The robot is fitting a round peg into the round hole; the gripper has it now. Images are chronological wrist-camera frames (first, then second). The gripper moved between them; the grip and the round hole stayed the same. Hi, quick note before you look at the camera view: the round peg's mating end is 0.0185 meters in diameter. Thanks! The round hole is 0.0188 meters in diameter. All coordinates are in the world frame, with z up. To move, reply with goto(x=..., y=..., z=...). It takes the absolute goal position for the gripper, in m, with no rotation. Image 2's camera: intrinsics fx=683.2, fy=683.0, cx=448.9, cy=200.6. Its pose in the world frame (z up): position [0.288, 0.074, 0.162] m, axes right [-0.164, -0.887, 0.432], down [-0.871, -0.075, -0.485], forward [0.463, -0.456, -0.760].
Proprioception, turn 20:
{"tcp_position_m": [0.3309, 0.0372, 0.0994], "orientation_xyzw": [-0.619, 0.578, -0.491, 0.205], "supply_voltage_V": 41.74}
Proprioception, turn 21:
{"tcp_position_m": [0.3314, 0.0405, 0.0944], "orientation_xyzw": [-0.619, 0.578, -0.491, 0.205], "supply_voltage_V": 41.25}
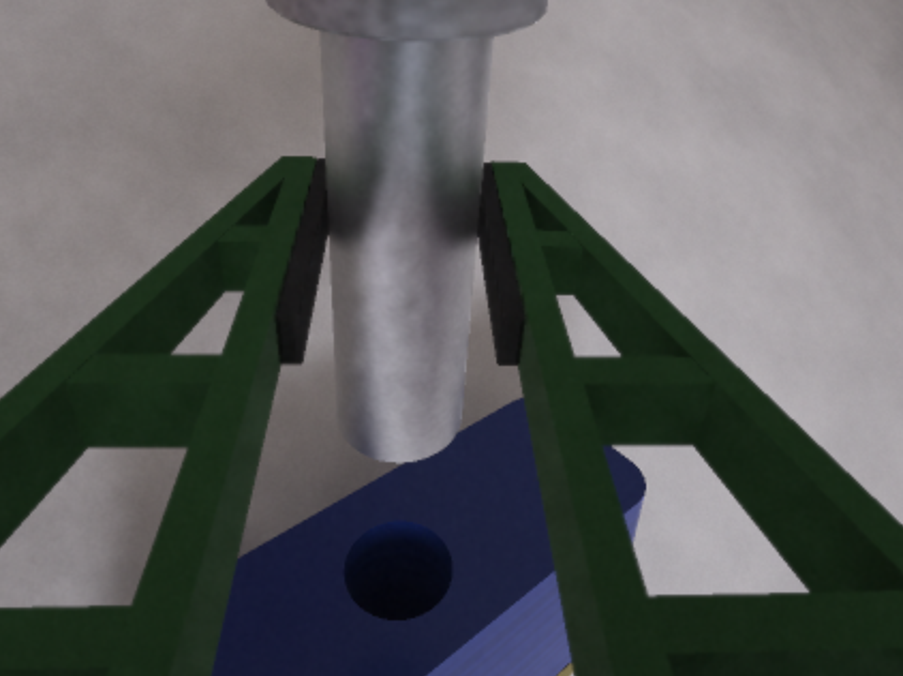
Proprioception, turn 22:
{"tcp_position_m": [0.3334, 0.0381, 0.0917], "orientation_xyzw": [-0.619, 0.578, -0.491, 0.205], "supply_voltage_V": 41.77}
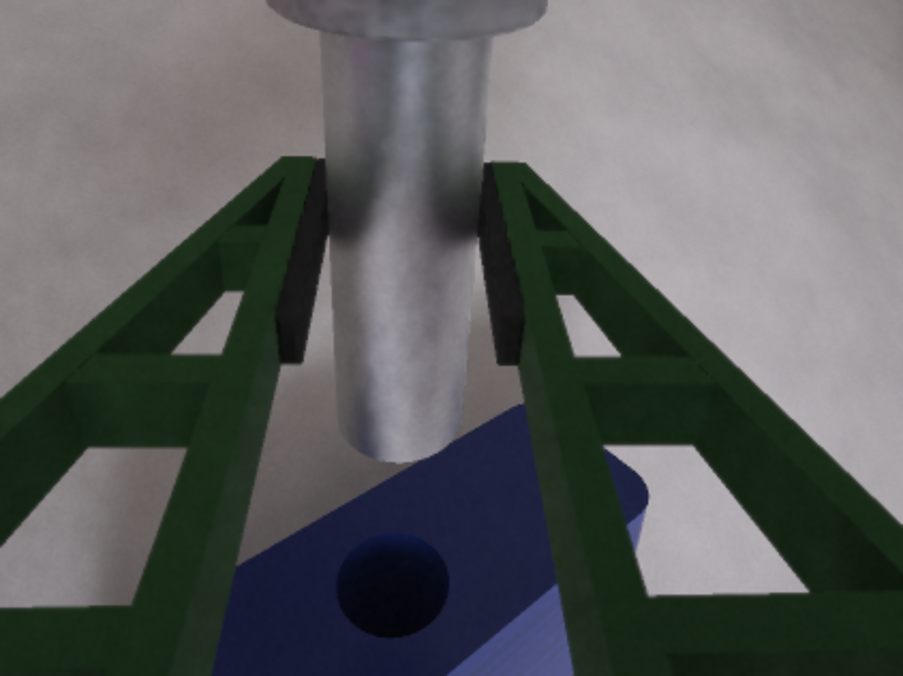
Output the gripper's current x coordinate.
0.3334
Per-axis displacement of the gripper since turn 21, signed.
[0.0020, -0.0024, -0.0027]
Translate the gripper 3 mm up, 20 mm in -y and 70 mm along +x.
goto(x=0.4034, y=0.0181, z=0.0947)
